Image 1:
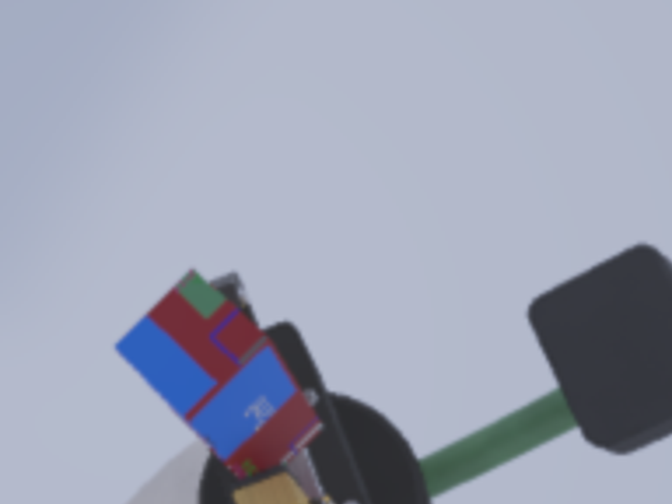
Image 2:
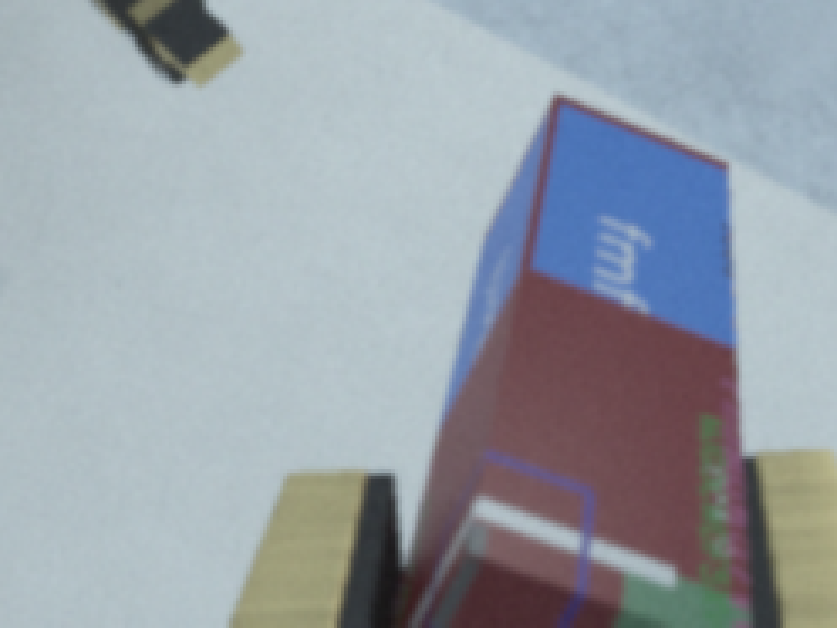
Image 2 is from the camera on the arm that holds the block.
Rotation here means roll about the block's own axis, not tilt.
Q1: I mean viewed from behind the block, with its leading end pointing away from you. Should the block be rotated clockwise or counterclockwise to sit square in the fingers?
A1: counterclockwise
